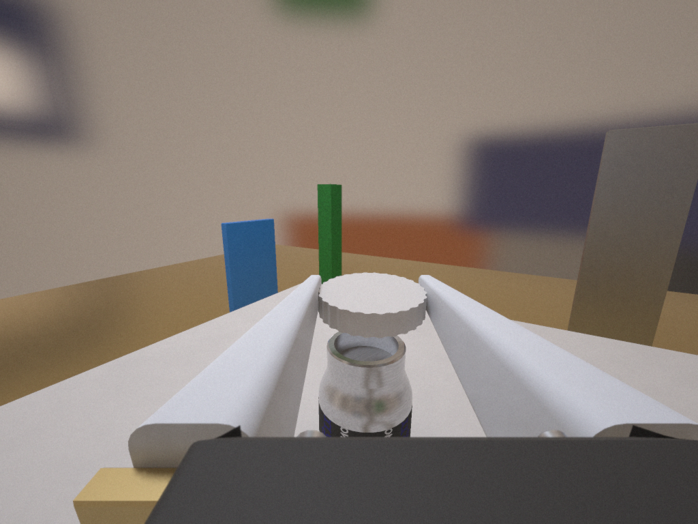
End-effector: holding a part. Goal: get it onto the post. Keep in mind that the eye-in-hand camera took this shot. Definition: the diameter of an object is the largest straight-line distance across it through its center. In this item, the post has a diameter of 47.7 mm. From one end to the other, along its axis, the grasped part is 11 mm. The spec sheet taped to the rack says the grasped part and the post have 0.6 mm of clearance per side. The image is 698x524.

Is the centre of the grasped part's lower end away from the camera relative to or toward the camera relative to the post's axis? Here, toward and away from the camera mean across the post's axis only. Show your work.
Lower end at (371, 309), post at (366, 343)
Gap along the axis ≈ 29.2 mm
Pushed straight on, it lands at (370, 359)
Its miss has a component of 16.5 px toward the camera
Scale that way ≈ 0.92 px/mm
Offset = 16.5 / 0.92 = 17.9 mm
So: toward
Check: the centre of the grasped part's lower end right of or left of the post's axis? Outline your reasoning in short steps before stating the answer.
Lower end at (371, 309), post at (366, 343)
Gap along the axis ≈ 29.2 mm
Pushed straight on, it lands at (370, 359)
Its miss has a component of 4.2 px right
Scale that way ≈ 1.74 px/mm
Offset = 4.2 / 1.74 = 2.4 mm
So: right
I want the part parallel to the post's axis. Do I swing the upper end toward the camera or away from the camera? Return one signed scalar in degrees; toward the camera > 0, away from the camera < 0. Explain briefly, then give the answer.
If it were straight, the part would be seen about 67° from end-on
It's seen about 64° from end-on
Its upper end leans 67 - 64 = 3° toward the camera, so its lower end points away from the camera
So: -3
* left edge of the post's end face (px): (328, 341)
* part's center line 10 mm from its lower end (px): (371, 292)
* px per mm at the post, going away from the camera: 0.8
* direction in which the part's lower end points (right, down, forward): [0.00, 0.96, 0.28]
